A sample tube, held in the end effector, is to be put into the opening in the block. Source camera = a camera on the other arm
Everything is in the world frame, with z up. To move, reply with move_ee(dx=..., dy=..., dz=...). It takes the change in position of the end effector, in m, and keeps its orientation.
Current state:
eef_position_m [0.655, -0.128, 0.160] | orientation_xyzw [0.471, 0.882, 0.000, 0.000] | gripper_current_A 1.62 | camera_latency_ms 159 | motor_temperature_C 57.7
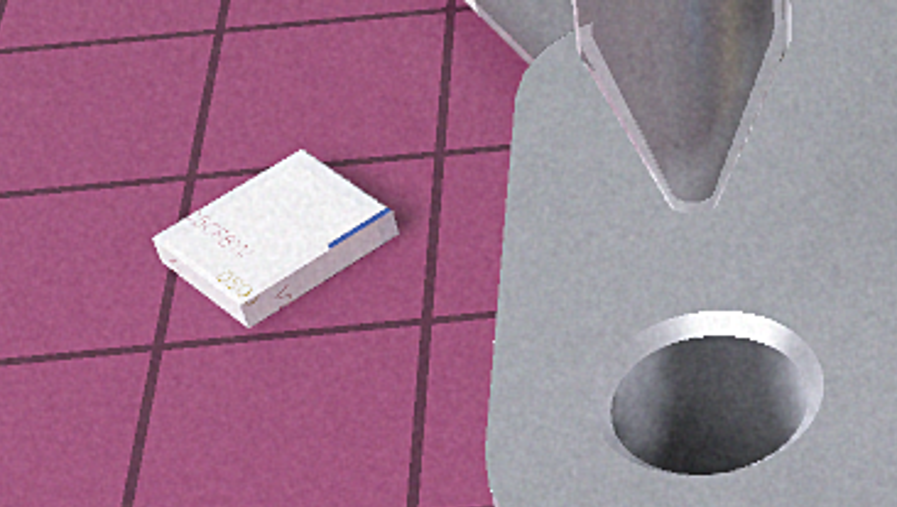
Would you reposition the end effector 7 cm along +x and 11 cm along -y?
move_ee(dx=0.070, dy=-0.110, dz=0.000)

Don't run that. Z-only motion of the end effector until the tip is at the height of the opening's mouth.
move_ee(dx=0.000, dy=0.000, dz=-0.019)
